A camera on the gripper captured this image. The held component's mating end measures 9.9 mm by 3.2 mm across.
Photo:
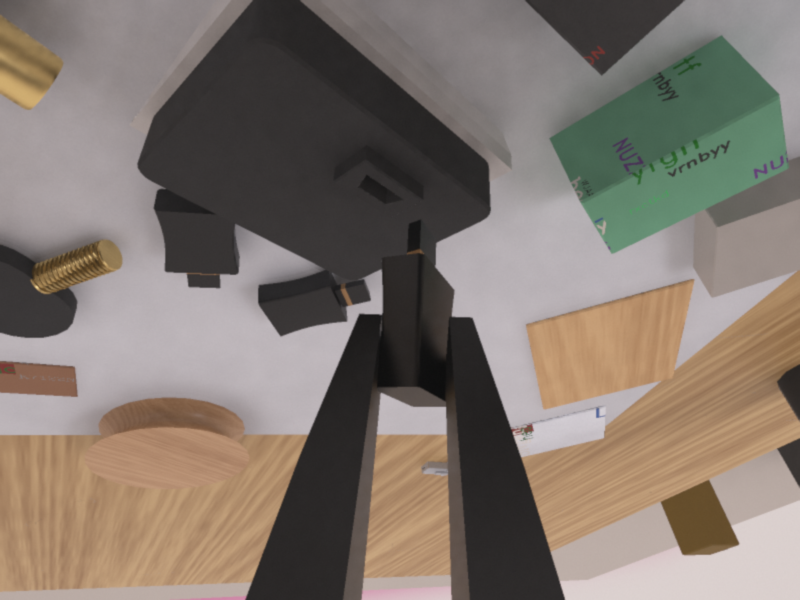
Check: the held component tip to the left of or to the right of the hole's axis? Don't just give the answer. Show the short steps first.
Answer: Tip at (422, 230), hole at (378, 192)
Gap along the axis ≈ 12.5 mm
Pushed straight in, it lands at (423, 183)
Its miss has a component of 44.1 px to the right
Scale that way ≈ 4.47 px/mm
Offset = 44.1 / 4.47 = 9.9 mm
So: Right
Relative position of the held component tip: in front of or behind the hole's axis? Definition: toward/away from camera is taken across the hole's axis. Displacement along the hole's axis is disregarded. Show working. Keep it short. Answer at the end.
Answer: Tip at (422, 230), hole at (378, 192)
Gap along the axis ≈ 12.5 mm
Pushed straight in, it lands at (423, 183)
Its miss has a component of 11.2 px toward the viewer
Scale that way ≈ 2.88 px/mm
Offset = 11.2 / 2.88 = 3.9 mm
So: In front
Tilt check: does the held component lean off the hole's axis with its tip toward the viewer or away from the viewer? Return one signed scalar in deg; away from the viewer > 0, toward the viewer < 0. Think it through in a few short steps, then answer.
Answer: If it were straight, the held component would be seen about 55° from end-on
It's seen about 63° from end-on
Its tail end leans 63 - 55 = 8° away from the viewer, so its tip points toward the viewer
So: -8
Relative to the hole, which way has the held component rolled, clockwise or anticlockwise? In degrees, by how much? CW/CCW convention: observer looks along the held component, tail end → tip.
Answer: Clockwise, 23°
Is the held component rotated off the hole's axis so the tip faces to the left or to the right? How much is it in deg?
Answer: 0°
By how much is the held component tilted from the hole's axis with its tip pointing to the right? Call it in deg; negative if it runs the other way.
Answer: 0
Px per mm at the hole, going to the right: 4.4
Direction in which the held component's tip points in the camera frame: [0.05, -0.94, 0.33]
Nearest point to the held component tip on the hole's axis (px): (375, 238)
